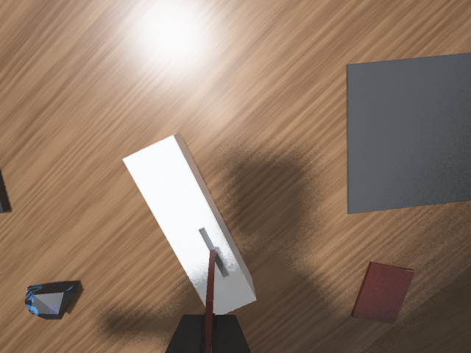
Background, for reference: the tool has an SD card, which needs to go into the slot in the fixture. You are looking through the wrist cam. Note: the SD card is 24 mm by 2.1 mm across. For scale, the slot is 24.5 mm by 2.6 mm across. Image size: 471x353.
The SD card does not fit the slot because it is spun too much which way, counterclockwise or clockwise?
clockwise

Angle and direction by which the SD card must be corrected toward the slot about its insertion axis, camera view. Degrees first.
27° counterclockwise

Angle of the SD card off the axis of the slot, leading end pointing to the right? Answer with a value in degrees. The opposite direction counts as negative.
+1

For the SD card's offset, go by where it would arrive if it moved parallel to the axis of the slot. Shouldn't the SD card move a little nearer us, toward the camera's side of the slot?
Yes
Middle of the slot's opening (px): (214, 253)
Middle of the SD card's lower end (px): (211, 277)
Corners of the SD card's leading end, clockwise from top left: (209, 249), (215, 249), (213, 303), (208, 303)
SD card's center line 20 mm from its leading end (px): (209, 309)
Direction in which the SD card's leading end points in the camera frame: [-0.04, -0.24, 0.97]
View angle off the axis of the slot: 27 degrees
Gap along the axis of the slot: 8.3 mm
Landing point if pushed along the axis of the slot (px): (211, 266)
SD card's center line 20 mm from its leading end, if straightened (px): (210, 309)
